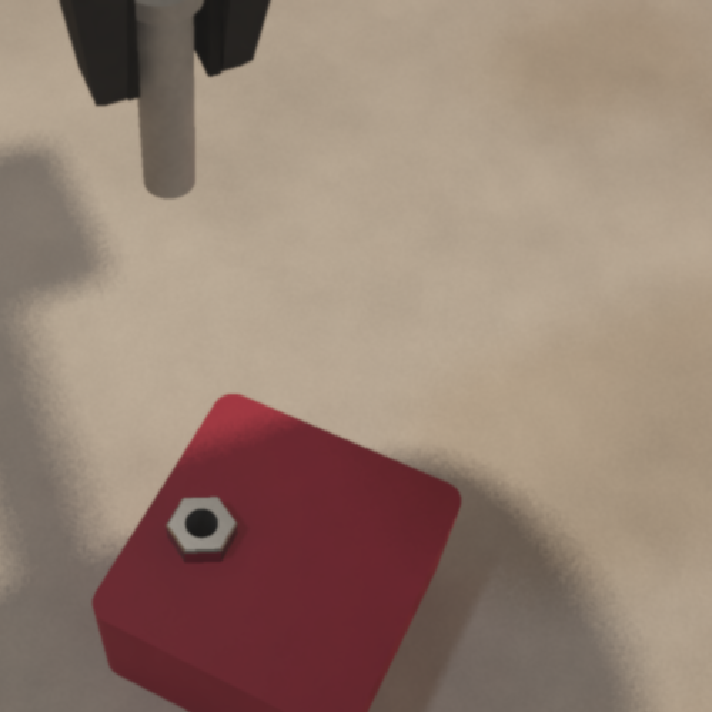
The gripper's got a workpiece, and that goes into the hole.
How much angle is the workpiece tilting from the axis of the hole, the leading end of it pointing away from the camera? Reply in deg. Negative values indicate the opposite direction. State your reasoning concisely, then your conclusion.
Leading end at [169, 179]
20 mm back along its center line: [163, 28]
If it were straight, that would be at [159, 28]
The difference has a component of 0.7 px toward the camera
At about 6.83 px/mm, that's 0.7 / 6.83 = 0.1 mm
Its upper end leans asin(0.1 / 20) = 0° that way
=> 0
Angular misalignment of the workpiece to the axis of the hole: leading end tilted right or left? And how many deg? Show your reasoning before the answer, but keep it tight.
Leading end at [169, 179]
20 mm back along its center line: [163, 28]
If it were straight, that would be at [159, 28]
The difference has a component of 3.4 px right
At about 10.2 px/mm, that's 3.4 / 10.2 = 0.3 mm
Its upper end leans asin(0.3 / 20) = 1° that way, so its leading end points left
=> 1° left
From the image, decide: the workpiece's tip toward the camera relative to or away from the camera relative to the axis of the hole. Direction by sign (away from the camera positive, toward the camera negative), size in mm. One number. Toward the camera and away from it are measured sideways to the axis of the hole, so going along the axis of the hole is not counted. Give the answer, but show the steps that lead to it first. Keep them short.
Leading end at [169, 179], hole at [201, 523]
Gap along the axis ≈ 88.2 mm
Pushed straight in, it lands at [192, 533]
Its miss has a component of 9.7 px toward the camera
Scale that way ≈ 4.78 px/mm
Offset = 9.7 / 4.78 = 2.0 mm
=> -2.0
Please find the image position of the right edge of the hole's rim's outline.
[218, 522]
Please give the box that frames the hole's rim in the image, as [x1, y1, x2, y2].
[185, 508, 218, 538]
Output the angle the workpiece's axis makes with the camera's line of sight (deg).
45
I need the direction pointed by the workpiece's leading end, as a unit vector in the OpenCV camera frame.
[0.03, 0.47, 0.88]
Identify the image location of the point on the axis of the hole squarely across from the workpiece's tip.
[184, 165]
